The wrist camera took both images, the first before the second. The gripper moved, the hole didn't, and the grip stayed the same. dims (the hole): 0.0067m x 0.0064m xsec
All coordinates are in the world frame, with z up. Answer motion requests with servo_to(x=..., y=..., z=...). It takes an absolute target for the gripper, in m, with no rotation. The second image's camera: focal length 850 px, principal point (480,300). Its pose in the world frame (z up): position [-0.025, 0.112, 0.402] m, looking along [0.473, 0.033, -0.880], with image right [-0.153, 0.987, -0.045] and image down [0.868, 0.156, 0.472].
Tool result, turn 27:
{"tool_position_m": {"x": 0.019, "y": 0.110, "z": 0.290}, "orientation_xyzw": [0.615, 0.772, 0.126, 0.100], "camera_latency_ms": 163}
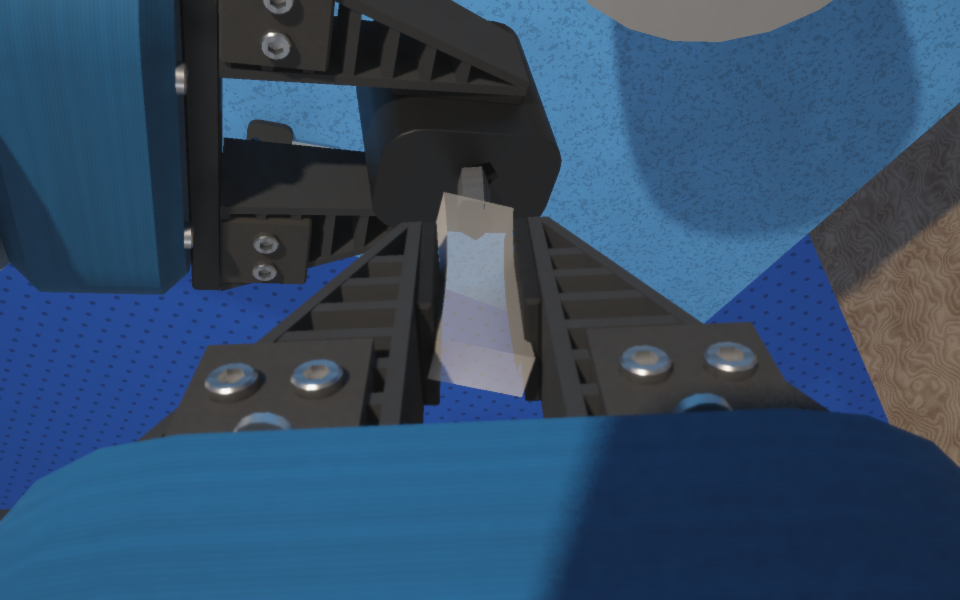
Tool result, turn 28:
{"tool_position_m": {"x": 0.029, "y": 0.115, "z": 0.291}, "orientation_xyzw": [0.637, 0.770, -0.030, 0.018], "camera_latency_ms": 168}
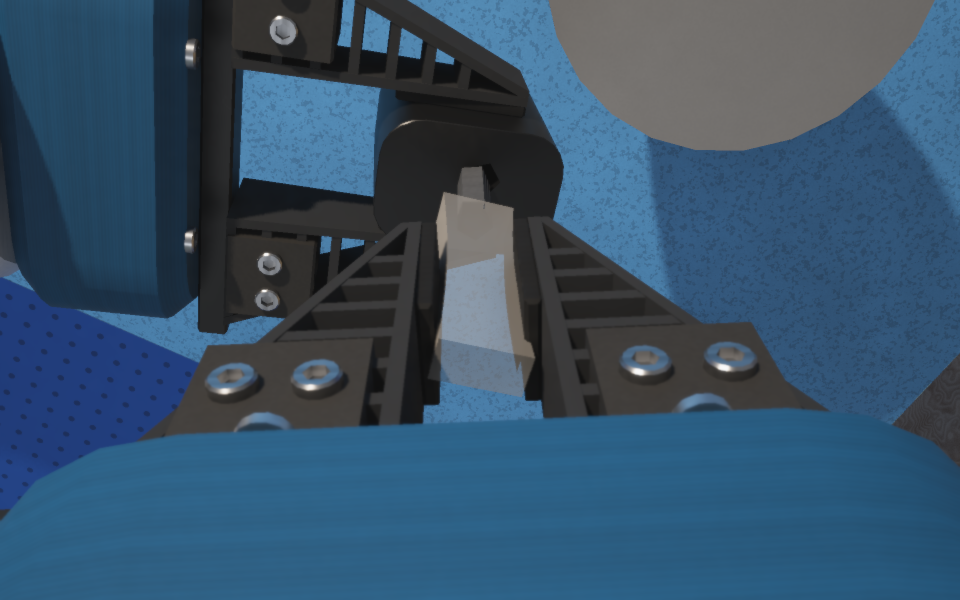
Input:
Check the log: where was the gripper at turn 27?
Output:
{"x": 0.019, "y": 0.110, "z": 0.290}

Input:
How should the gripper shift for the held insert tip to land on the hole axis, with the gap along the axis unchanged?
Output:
servo_to(x=0.029, y=0.117, z=0.291)
